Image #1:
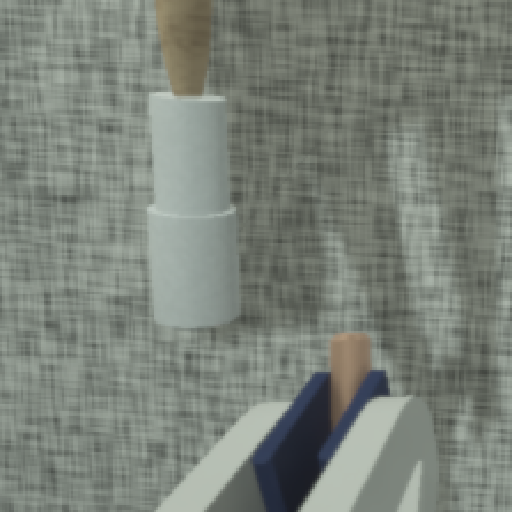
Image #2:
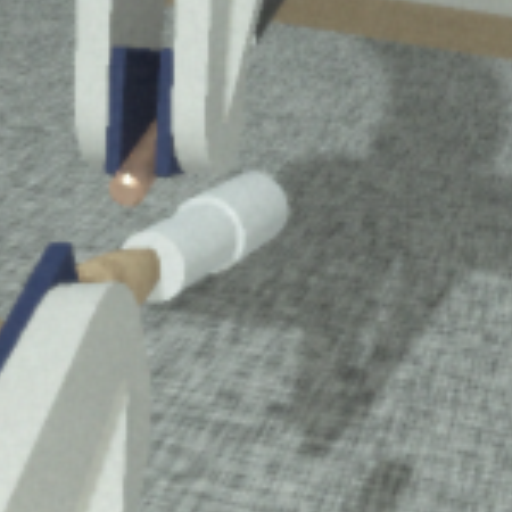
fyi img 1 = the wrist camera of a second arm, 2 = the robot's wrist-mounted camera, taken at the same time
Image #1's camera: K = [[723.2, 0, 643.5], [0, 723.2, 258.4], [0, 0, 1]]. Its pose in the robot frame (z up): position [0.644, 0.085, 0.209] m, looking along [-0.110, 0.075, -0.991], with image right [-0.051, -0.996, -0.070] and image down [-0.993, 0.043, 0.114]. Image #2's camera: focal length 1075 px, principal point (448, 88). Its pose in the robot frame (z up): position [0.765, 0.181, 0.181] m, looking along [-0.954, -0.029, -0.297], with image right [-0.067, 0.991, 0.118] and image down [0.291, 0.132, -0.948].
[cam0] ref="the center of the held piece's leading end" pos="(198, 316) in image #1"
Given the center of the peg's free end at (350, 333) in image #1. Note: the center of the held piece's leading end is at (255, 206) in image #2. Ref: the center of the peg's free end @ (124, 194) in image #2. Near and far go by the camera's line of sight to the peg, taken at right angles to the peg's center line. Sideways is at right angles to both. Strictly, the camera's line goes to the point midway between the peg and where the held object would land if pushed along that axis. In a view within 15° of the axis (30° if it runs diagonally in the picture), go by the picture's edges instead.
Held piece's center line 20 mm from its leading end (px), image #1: (191, 170)
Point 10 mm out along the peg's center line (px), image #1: (348, 260)
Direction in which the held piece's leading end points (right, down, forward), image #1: [-0.12, 0.96, 0.26]
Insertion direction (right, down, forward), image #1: [0.04, 1.00, -0.04]
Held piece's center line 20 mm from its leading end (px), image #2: (189, 245)
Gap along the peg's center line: 3.2 mm
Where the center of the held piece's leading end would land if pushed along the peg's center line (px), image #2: (260, 194)
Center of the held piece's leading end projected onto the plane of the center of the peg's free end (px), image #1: (198, 339)
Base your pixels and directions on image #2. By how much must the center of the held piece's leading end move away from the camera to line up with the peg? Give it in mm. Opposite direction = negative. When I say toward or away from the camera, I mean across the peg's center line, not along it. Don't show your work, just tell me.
+11.0
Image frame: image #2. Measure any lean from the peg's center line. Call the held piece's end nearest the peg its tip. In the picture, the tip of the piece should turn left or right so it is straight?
left
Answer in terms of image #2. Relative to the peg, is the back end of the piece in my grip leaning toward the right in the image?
No
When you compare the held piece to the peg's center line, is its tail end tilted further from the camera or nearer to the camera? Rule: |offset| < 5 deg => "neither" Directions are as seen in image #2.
Nearer
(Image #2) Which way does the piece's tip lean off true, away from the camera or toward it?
Away
